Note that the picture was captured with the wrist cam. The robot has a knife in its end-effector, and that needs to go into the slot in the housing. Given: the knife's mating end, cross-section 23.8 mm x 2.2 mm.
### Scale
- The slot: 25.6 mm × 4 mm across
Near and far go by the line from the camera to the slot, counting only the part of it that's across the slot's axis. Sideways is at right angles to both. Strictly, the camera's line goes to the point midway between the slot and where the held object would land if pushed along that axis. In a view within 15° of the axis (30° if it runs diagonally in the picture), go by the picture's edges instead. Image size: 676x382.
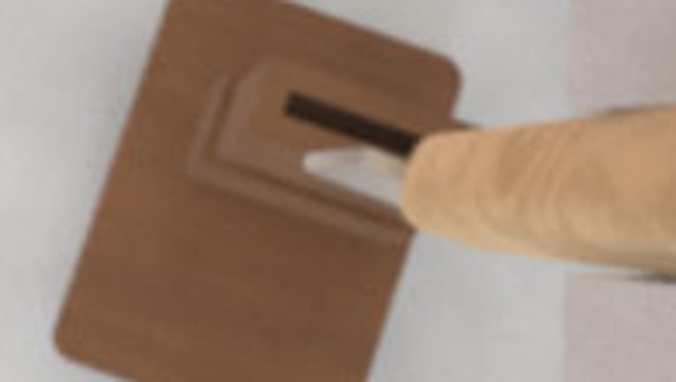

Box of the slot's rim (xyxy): [281, 89, 452, 171]
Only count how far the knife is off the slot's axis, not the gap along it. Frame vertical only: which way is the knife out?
Toward the bottom
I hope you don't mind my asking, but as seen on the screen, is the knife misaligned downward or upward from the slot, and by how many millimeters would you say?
Downward, 8 mm
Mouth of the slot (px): (366, 130)
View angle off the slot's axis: 18°
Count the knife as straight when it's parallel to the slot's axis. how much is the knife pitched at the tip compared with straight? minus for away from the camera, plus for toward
-4°
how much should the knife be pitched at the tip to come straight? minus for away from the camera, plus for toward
+4°
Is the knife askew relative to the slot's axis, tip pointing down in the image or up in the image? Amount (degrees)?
Up, 5°
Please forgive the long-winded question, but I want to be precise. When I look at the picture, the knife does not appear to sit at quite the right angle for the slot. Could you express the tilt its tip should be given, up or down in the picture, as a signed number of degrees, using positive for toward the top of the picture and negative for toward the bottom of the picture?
-5°
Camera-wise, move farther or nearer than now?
Farther
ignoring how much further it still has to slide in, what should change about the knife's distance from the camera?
make it farther
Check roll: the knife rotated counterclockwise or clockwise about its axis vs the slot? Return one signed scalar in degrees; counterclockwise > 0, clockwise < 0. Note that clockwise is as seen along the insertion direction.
-1
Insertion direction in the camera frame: [-0.03, 0.09, 1.00]
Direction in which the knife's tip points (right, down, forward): [0.01, -0.01, 1.00]
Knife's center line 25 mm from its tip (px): (417, 191)
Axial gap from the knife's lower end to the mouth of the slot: 2 mm
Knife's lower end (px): (369, 191)
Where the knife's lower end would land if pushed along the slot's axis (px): (365, 192)
